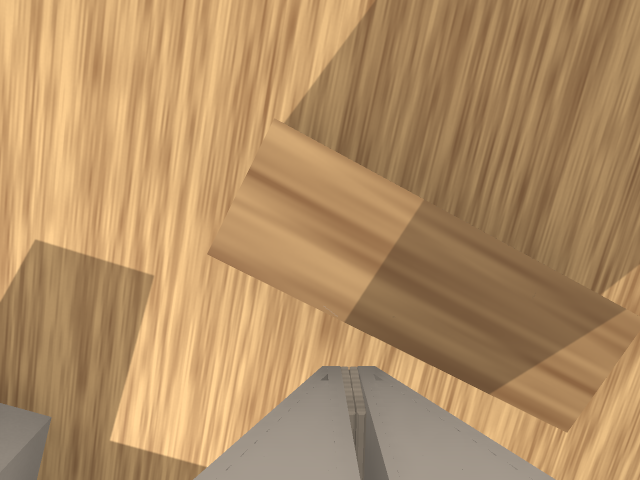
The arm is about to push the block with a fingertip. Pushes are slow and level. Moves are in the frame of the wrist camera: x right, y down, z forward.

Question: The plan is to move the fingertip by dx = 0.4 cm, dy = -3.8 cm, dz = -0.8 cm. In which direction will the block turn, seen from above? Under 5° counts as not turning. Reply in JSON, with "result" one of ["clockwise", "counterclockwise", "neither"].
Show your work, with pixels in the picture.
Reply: The push goes from [348, 397] to [367, 252].
In the picture, it goes mostly up.
The center of mass is at [415, 267]. Projected to the push's height, it's at [423, 276].
The push's line passes left of the center of mass.
Pushing up, left of the center of mass, turns it clockwise.
Answer: {"result": "clockwise"}

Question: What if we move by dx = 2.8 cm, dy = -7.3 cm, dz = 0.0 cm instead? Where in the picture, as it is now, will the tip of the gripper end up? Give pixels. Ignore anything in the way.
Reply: [456, 118]

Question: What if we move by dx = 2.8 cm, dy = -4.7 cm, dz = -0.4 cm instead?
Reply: [459, 216]

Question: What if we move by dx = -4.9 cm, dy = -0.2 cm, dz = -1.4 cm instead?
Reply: [142, 410]
